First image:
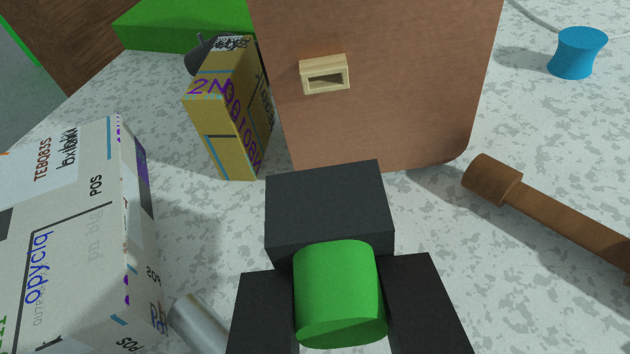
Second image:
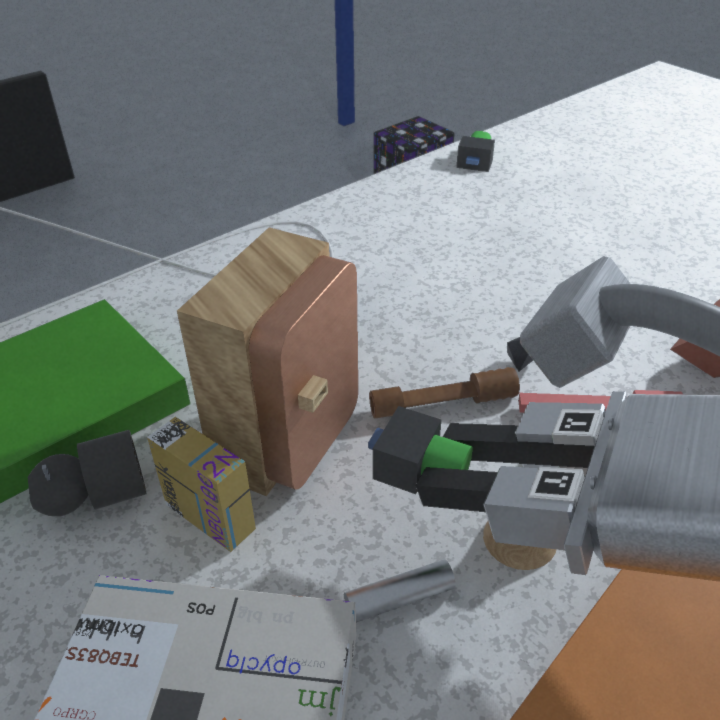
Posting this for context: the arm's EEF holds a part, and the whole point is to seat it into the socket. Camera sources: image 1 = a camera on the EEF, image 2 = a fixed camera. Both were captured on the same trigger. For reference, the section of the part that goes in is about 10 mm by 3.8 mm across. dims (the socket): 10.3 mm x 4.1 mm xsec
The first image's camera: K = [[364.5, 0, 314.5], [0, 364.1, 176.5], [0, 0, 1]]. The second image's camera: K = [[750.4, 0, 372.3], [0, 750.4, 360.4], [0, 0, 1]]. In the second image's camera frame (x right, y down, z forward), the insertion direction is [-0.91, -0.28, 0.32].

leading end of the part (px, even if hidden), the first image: (323, 174)
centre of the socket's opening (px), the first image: (325, 81)
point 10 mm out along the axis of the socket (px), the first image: (328, 102)
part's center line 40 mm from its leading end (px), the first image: (340, 319)
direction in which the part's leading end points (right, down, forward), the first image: [-0.07, -0.75, 0.65]
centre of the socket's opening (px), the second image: (320, 396)
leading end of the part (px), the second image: (372, 437)
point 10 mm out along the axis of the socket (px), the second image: (340, 402)
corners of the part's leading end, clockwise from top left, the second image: (376, 427), (376, 433), (368, 447), (367, 442)
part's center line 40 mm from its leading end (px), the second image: (458, 466)
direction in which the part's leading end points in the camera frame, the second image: [-0.91, -0.27, 0.31]
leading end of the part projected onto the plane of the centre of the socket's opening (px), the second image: (317, 418)
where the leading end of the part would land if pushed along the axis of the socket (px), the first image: (316, 110)
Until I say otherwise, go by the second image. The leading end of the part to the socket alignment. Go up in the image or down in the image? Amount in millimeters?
up, 10 mm
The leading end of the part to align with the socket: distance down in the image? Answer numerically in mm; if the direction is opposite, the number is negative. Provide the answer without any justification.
-10
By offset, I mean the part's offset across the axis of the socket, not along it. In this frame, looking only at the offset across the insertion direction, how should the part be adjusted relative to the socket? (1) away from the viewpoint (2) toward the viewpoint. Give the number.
2
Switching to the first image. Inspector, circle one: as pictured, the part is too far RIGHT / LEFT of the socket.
Left
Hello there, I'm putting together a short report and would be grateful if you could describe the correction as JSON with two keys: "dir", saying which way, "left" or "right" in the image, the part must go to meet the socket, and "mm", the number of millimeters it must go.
{"dir": "right", "mm": 4}
